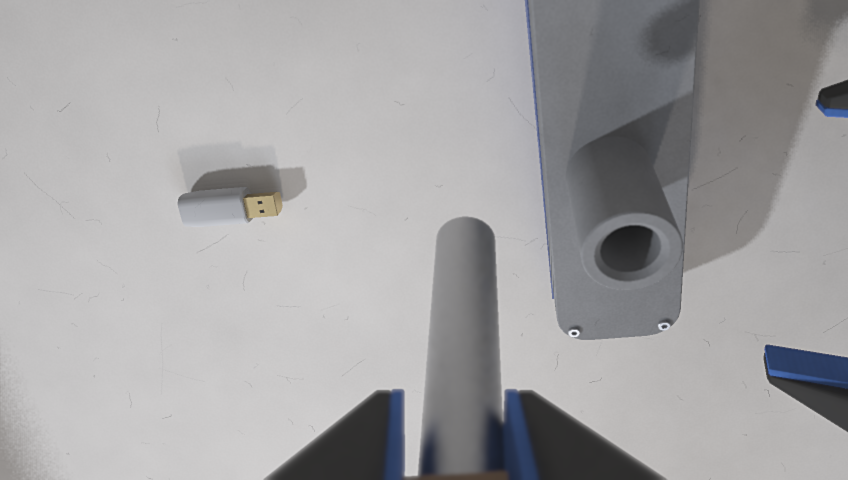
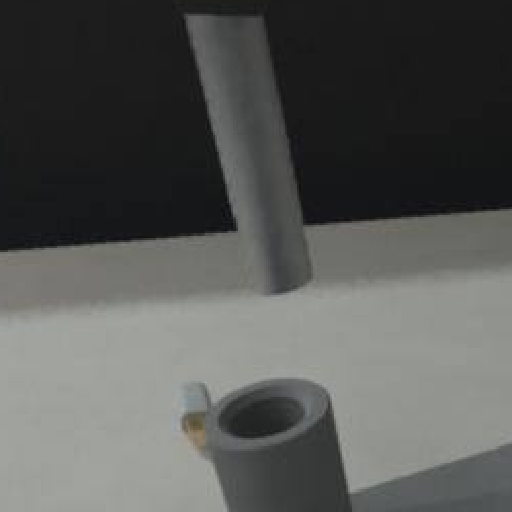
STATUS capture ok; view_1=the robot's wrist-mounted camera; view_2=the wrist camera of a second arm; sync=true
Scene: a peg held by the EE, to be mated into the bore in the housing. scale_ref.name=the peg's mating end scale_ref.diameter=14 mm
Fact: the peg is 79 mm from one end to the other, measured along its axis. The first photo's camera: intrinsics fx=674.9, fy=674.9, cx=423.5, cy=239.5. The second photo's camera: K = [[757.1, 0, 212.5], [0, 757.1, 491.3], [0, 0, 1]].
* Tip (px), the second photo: [282, 281]
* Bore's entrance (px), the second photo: [264, 411]
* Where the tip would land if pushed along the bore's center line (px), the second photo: [289, 312]
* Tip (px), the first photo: [465, 240]
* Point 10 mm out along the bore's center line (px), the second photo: [252, 364]
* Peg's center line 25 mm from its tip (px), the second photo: [257, 167]
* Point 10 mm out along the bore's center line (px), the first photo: [639, 278]
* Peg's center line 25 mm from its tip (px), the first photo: [464, 312]
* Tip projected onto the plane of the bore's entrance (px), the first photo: [466, 222]
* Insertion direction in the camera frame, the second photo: [0.26, 0.78, 0.57]
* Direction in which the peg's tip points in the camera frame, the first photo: [0.06, -0.59, 0.80]
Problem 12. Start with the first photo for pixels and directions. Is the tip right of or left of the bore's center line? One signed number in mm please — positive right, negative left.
-39
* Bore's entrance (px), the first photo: [631, 253]
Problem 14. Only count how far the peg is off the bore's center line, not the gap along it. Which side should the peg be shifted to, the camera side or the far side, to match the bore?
The far side, 16 mm.
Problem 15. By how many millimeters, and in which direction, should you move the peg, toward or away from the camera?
16 mm away from the camera
